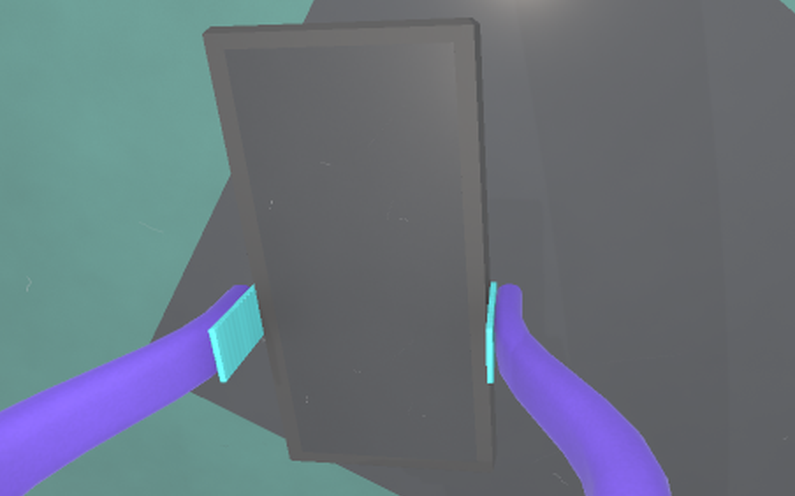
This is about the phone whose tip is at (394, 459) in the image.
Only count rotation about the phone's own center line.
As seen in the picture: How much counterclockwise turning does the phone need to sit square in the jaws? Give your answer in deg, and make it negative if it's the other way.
5
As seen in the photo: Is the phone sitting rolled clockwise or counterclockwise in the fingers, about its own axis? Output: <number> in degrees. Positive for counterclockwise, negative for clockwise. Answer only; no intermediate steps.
-5
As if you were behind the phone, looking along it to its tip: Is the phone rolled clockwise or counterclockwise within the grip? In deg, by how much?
5 degrees clockwise
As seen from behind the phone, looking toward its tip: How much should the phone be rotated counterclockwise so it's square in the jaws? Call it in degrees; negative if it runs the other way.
5
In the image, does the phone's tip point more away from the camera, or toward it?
away
